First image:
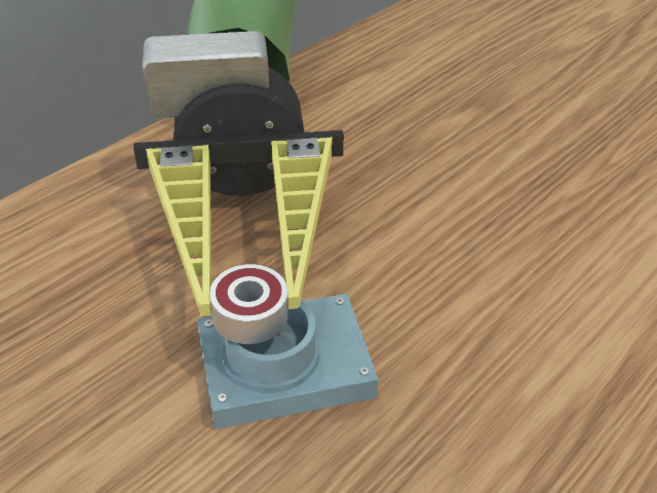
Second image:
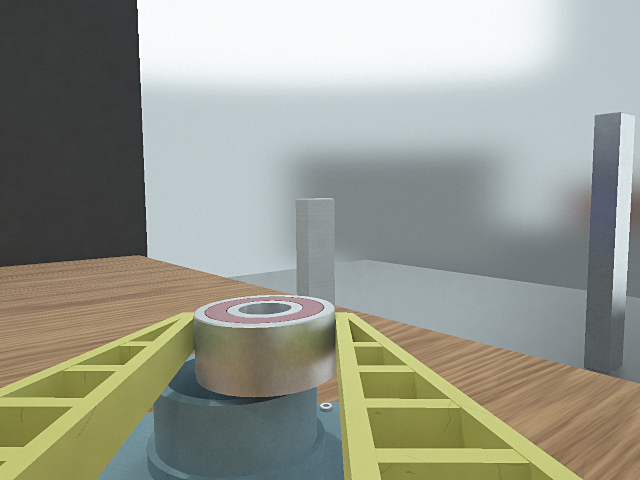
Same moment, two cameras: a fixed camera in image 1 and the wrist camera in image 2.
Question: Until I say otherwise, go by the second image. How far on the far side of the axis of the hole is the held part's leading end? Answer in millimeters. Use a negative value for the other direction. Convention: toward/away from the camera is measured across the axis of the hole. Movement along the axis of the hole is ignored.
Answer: -6.2
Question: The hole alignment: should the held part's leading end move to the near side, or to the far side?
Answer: Far side
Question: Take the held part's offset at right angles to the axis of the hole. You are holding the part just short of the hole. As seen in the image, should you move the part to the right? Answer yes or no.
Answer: No
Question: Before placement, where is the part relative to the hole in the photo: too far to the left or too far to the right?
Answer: It's too far to the right.
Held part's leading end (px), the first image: [250, 314]
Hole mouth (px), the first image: [269, 324]
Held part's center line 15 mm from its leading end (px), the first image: [248, 292]
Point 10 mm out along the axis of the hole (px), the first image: [268, 309]
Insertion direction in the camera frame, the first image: [-0.01, 0.74, 0.68]
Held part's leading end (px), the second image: [267, 369]
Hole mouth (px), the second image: [236, 372]
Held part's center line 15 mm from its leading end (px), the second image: [265, 311]
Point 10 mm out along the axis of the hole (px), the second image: [235, 334]
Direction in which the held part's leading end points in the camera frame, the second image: [0.02, 1.00, 0.09]
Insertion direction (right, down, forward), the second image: [0.01, 1.00, 0.09]
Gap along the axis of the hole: 2.4 mm
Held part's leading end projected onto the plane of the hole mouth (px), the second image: [267, 378]
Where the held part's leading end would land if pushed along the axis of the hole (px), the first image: [250, 318]
